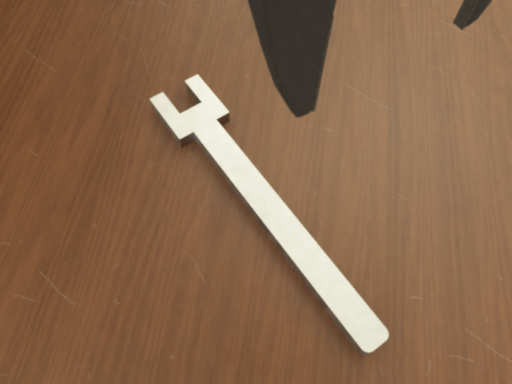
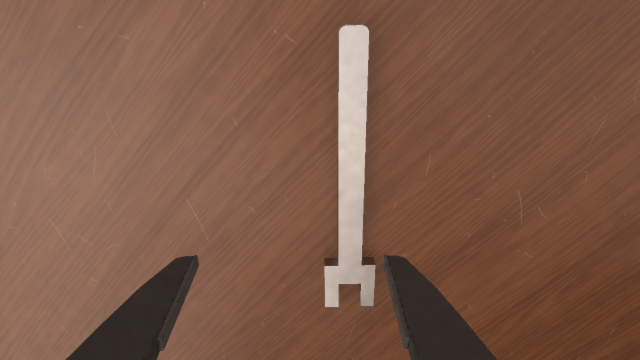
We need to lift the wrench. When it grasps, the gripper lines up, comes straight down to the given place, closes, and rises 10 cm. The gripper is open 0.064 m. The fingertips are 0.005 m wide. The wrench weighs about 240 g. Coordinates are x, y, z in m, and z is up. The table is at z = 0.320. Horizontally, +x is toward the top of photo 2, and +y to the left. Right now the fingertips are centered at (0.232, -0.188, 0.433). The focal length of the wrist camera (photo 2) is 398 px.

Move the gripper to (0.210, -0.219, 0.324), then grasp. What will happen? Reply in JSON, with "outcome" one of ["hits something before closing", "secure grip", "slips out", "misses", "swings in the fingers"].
{"outcome": "secure grip"}

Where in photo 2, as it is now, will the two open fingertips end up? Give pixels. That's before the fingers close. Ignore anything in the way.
(300, 180) and (403, 180)
